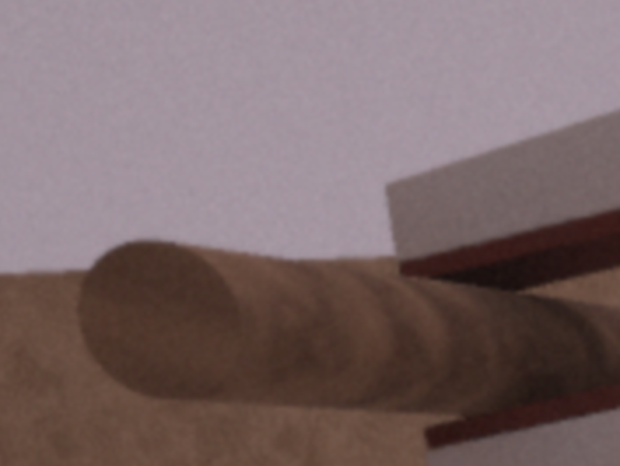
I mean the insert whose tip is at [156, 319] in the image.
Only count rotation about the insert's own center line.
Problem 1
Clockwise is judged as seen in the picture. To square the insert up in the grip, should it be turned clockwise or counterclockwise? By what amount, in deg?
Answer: Counterclockwise, 27°
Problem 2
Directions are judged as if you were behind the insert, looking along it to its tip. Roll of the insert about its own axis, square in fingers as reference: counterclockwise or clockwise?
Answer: Counterclockwise
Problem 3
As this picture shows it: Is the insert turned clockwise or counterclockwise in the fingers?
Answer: Clockwise
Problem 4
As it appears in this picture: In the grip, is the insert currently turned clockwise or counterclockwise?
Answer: Clockwise
